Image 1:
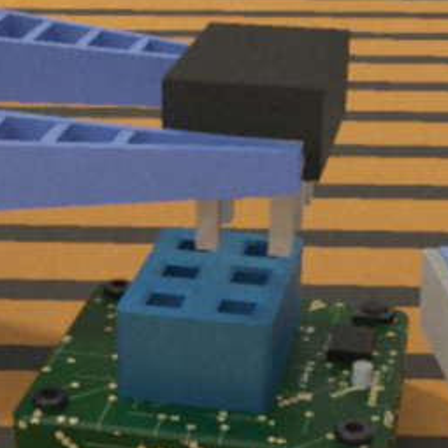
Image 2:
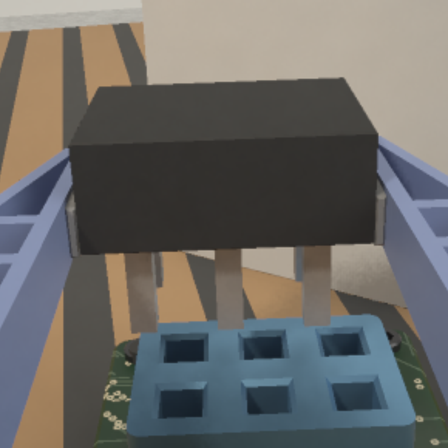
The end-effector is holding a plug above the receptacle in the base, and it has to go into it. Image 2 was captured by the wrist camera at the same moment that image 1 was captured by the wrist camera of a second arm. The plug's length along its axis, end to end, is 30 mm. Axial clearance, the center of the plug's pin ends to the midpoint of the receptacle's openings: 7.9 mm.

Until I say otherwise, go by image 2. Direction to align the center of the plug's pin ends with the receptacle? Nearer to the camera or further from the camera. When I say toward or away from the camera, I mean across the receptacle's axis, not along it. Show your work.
Image 2: bottom at (229, 299), receptacle at (265, 368)
Image 1: bottom at (256, 222), receptacle at (214, 272)
Let g be the gap along the axis, d the offset away from image 2's camera, and s the offset to the right in image 2
s ≈ -4.9 mm
In image 2 it looks 9.9 mm out along the axis: 0.8 g + 0.59 d + 0.02 s = 9.9
In image 1 it looks 7.0 mm across the axis (right is positive): 0.98 d - 0.21 s = 7.0
Solving: g = 8.0 mm, d = 6.1 mm
Answer: Nearer
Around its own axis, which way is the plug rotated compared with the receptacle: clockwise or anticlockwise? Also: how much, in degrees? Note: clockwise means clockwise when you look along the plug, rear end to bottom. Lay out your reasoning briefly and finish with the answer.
Across its bottom, its midline runs from (136, 303) to (322, 295)
Matched to the receptacle, that would run from (136, 303) to (322, 295)
So it's rolled about 0°
Answer: 0°
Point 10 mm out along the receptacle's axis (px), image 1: (215, 218)
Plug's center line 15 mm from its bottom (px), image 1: (259, 139)
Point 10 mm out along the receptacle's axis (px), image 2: (264, 308)
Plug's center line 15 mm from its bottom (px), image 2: (226, 207)
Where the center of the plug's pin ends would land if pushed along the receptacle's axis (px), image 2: (231, 344)
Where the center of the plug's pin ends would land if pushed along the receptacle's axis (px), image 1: (255, 264)
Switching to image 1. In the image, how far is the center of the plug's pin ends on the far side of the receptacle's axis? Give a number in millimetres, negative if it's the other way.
3.7
